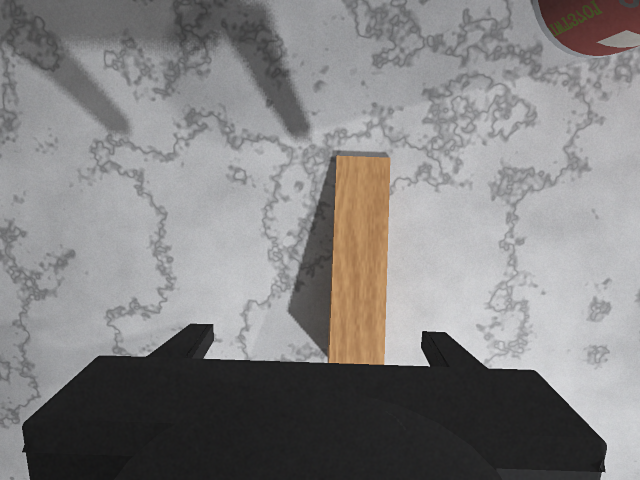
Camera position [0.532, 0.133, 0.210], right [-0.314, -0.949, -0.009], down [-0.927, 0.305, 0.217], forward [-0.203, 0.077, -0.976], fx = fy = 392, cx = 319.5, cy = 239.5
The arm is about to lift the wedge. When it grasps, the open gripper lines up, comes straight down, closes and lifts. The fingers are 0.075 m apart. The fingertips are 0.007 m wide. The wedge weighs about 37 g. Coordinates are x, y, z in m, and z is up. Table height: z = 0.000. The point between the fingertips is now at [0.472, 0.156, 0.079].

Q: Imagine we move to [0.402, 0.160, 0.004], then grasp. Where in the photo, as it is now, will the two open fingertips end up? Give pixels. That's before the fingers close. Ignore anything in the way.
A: [285, 382] and [413, 386]

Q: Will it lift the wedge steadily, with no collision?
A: No.

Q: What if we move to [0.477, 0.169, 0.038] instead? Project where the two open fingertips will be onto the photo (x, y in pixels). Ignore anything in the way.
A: [206, 290] and [368, 295]
